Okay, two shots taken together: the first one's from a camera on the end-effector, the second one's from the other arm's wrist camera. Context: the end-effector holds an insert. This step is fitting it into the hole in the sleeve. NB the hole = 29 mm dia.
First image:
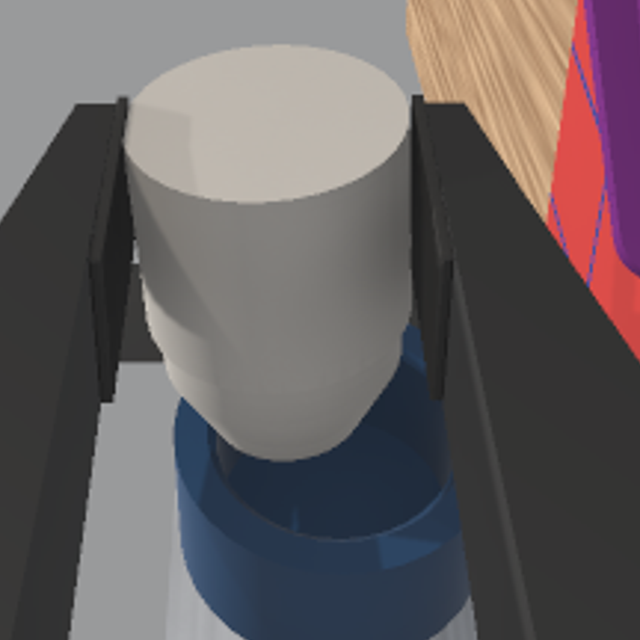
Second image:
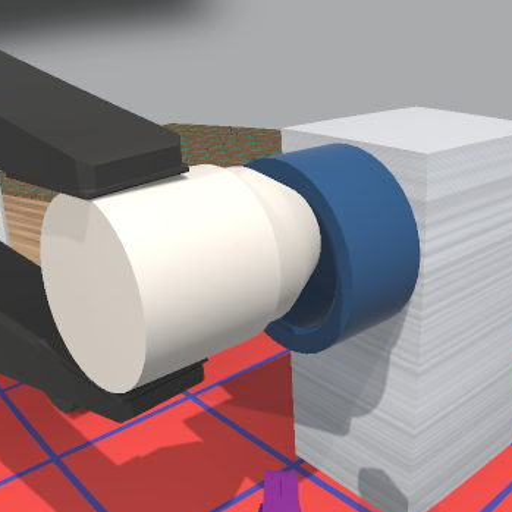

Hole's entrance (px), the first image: (336, 428)
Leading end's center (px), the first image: (287, 402)
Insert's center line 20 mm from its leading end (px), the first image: (277, 273)
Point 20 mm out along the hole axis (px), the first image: (340, 312)
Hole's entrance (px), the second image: (280, 258)
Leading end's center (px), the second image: (282, 234)
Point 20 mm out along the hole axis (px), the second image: (192, 288)
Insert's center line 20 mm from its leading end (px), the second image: (198, 259)
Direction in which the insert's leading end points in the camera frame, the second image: [0.68, -0.27, 0.68]
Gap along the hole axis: 1.3 mm
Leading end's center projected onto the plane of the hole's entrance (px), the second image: (288, 232)
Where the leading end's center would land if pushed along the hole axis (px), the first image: (287, 409)
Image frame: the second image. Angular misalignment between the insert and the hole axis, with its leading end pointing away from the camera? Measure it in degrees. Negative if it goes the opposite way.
7
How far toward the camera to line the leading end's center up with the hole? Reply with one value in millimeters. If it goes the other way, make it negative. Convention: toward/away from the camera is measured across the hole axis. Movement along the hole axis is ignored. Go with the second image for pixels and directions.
-5.0
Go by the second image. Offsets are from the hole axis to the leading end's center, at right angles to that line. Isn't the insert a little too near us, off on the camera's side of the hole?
Yes
